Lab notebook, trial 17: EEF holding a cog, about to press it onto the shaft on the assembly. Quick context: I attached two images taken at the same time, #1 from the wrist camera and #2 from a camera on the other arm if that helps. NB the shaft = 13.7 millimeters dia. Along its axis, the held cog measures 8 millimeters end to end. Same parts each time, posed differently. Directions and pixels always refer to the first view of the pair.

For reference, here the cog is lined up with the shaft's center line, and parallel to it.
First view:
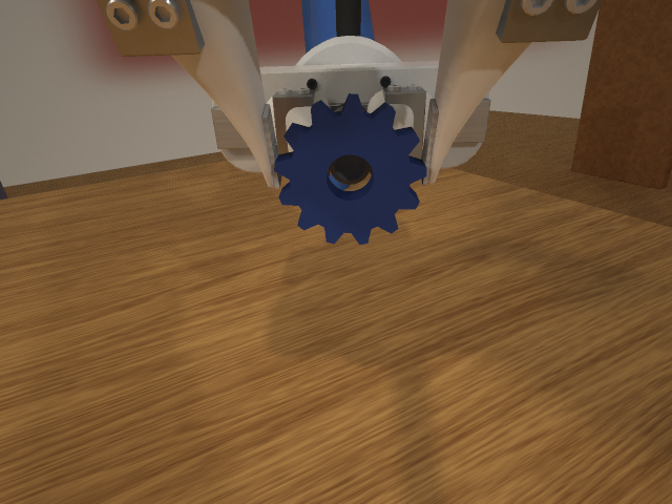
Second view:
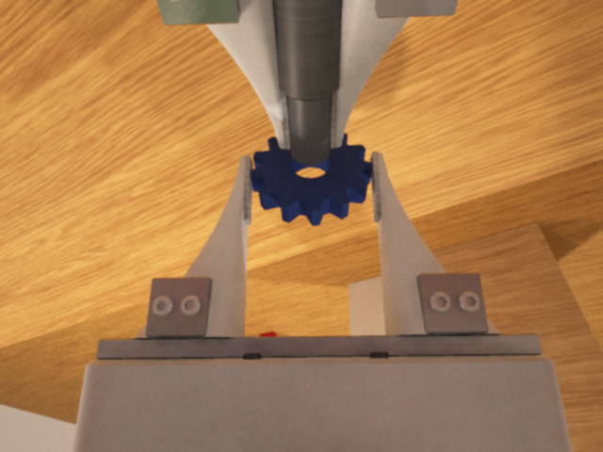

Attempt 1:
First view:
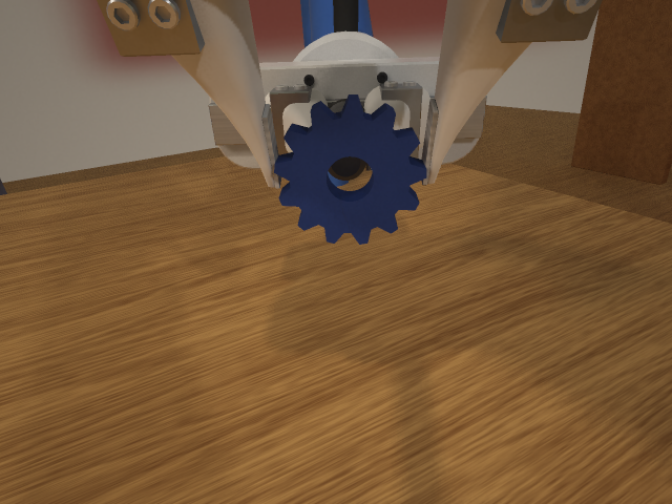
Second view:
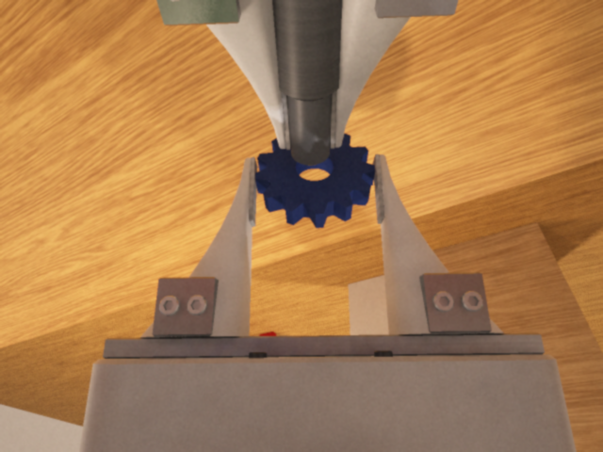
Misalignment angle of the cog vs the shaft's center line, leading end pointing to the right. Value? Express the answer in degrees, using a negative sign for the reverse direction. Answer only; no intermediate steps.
0
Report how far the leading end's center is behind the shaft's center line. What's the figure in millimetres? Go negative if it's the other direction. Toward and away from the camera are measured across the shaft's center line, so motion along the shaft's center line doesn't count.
+0.7
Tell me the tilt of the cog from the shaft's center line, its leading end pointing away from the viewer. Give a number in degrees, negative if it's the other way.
-2
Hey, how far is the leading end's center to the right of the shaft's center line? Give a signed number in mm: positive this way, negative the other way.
+1.4
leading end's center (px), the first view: [349, 170]
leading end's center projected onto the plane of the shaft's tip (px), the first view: [349, 164]

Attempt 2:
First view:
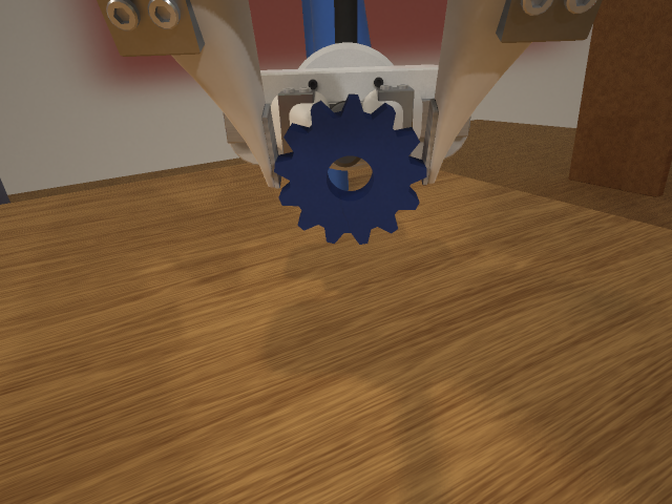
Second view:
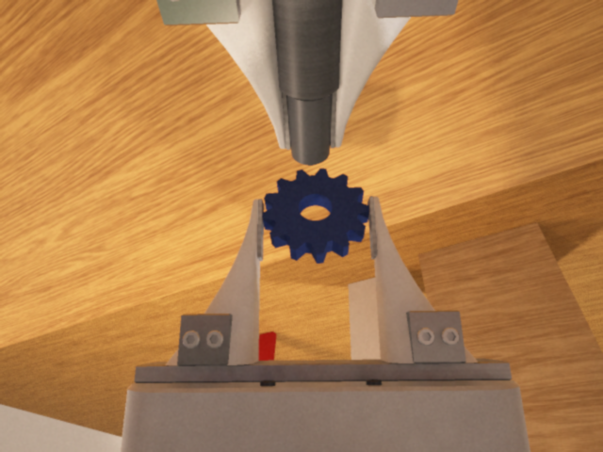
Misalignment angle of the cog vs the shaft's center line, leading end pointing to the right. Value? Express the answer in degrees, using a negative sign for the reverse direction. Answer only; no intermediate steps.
0
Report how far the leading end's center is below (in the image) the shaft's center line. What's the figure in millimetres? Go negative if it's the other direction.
-0.4
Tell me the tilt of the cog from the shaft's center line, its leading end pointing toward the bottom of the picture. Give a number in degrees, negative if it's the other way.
-3
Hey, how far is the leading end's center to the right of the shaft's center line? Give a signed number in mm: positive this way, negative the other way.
+1.5
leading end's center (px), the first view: [349, 170]
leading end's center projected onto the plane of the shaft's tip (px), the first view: [349, 149]

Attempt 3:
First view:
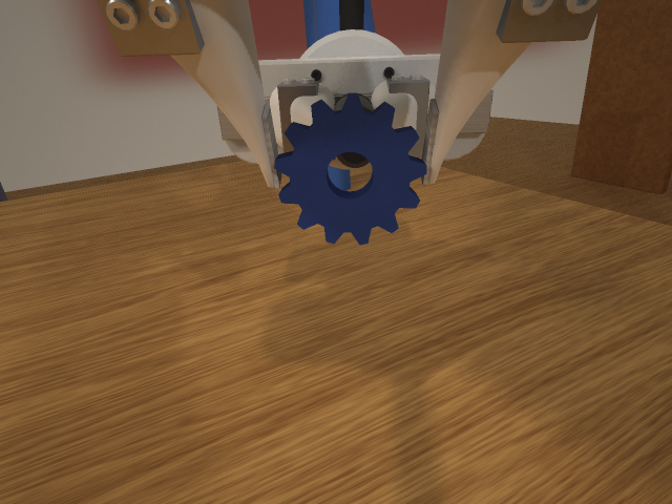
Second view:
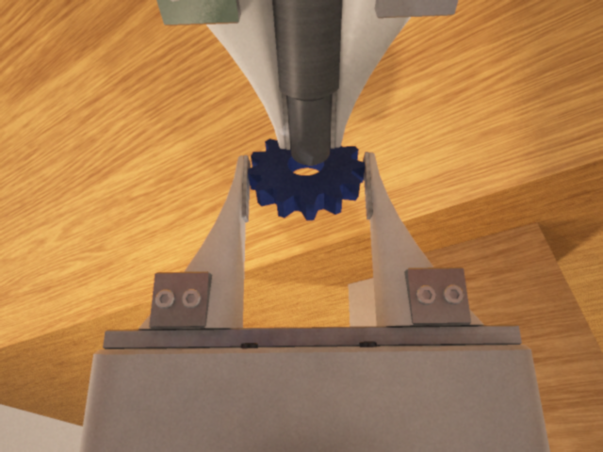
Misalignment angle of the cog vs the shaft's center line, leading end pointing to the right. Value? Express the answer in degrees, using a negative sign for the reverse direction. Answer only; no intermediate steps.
0
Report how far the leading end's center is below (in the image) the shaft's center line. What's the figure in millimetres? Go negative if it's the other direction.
+4.7
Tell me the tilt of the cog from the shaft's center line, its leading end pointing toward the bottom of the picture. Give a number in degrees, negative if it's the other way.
+3
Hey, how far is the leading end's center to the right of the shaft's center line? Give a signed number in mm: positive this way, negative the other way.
-1.7
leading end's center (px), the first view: [350, 169]
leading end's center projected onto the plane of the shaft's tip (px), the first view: [349, 163]
